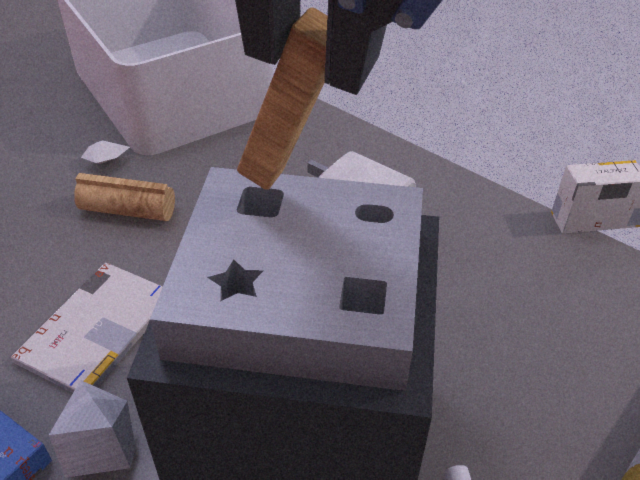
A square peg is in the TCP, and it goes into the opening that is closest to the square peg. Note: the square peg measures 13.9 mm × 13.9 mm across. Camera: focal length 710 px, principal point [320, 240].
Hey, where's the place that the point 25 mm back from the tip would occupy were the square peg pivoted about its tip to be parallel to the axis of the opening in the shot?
[256, 113]
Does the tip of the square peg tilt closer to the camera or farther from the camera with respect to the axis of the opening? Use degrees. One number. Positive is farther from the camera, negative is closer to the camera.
12.4
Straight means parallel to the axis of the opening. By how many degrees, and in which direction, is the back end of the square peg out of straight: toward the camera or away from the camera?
12.4°, toward the camera
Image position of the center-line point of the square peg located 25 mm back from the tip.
[279, 125]
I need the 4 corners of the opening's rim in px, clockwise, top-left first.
[244, 185], [285, 190], [277, 218], [235, 213]
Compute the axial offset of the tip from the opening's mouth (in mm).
12.4
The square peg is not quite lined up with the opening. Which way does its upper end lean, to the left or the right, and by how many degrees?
To the right, 17.6°
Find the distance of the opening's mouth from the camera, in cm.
26.7 cm
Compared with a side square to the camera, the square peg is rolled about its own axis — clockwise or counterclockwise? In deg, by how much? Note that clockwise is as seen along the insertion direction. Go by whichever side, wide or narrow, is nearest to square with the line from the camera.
11.1° clockwise
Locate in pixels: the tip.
[260, 170]
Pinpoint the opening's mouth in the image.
[260, 201]
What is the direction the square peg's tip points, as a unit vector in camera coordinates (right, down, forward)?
[-0.33, 0.54, 0.78]
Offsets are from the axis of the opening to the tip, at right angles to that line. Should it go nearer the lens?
Yes
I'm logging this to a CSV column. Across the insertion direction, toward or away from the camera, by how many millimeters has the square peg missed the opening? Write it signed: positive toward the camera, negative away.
-3.2
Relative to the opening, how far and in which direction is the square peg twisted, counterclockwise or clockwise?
It's twisted 16.0° clockwise.
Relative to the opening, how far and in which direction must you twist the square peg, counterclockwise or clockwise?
Twist it 16.0° counterclockwise.
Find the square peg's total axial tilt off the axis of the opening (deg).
21.4
